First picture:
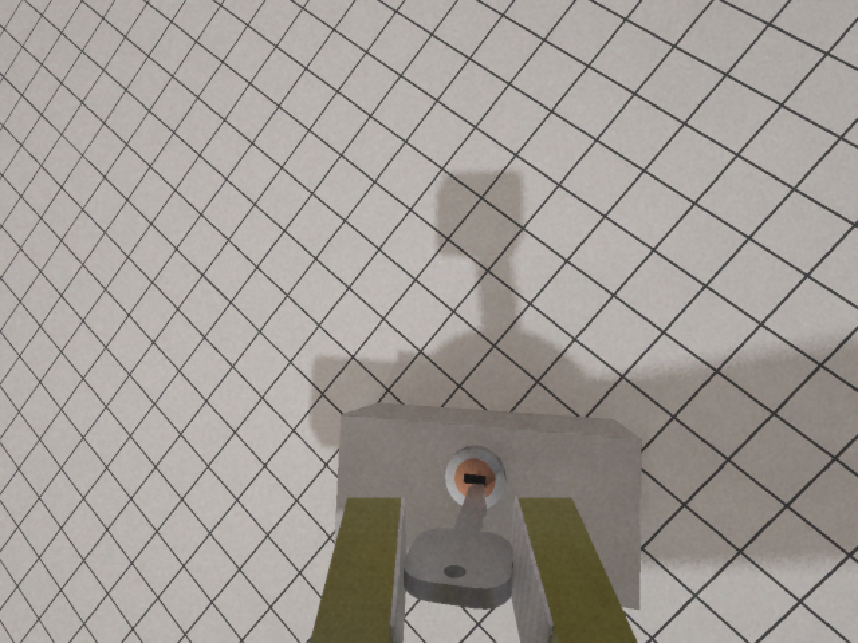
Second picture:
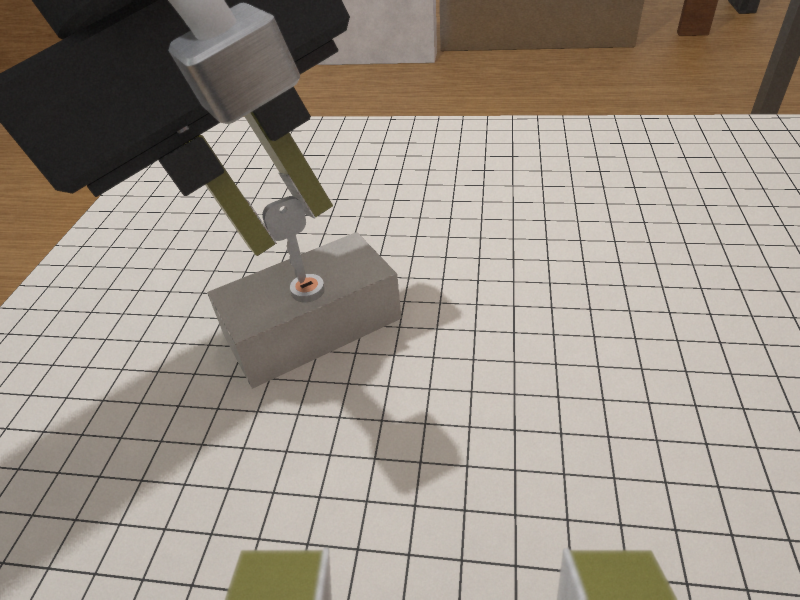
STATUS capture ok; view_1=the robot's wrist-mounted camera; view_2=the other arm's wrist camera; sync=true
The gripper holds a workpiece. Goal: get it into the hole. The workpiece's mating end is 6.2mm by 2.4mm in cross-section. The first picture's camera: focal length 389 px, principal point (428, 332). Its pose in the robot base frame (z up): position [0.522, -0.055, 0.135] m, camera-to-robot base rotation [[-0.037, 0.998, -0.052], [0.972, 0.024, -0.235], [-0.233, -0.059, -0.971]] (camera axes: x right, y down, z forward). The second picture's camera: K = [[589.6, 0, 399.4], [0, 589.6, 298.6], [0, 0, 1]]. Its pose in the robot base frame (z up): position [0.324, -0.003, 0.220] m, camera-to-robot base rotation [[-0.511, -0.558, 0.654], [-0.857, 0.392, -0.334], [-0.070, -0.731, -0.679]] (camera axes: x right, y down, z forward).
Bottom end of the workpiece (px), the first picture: (480, 488)
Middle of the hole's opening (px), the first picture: (474, 479)
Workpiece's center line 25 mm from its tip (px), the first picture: (469, 526)
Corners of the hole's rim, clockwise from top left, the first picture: (463, 473), (486, 475), (485, 485), (463, 482)
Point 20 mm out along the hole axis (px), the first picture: (465, 504)
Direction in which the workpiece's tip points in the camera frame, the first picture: [0.23, 0.03, 0.97]
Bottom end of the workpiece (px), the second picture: (301, 281)
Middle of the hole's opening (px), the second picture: (306, 284)
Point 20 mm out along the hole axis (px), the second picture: (299, 255)
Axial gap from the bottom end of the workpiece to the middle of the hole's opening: 1.8 mm
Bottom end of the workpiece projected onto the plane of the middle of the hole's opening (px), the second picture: (301, 284)
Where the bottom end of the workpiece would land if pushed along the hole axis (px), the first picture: (481, 486)
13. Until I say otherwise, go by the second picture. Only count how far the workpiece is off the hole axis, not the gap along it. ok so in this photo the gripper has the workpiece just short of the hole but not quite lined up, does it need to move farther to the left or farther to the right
farther to the right
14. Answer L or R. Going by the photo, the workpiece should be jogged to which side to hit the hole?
R
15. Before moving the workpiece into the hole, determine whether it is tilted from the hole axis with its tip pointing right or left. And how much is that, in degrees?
1° right
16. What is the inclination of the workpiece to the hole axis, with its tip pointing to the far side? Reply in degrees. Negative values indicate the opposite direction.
-1
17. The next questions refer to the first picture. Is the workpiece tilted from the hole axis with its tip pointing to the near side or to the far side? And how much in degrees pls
1° to the near side
